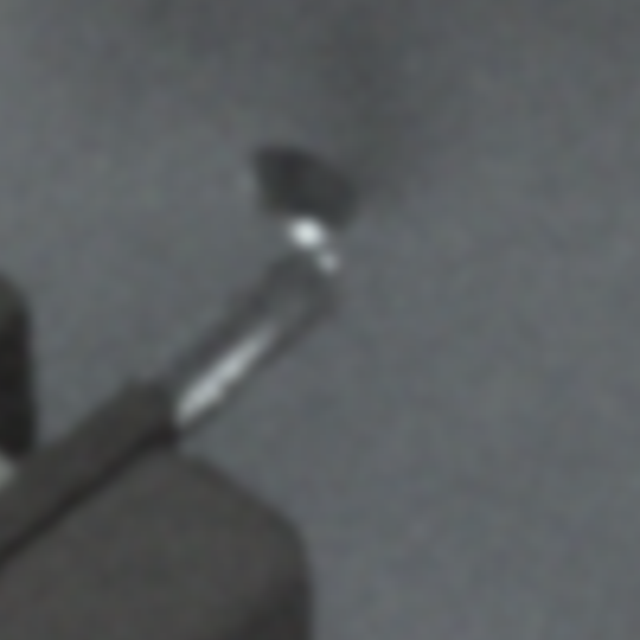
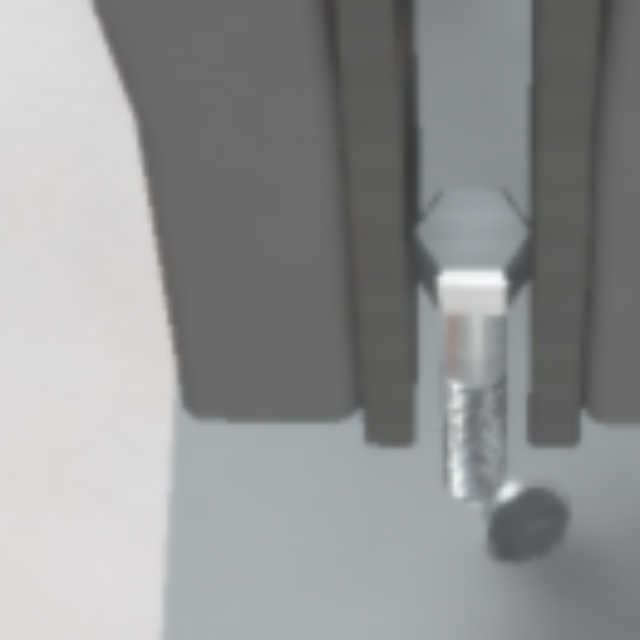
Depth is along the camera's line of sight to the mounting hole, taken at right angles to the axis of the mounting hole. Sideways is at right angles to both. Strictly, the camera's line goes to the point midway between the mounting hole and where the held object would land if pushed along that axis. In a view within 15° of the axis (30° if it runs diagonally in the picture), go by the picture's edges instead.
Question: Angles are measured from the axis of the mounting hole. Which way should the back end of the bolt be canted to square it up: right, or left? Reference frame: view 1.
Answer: It should be canted right.

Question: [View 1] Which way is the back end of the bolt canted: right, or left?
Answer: It's canted left.

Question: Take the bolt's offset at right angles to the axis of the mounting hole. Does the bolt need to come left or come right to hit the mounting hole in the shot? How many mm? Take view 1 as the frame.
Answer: Left, 2 mm

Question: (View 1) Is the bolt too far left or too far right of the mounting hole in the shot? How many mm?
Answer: Right, 2 mm
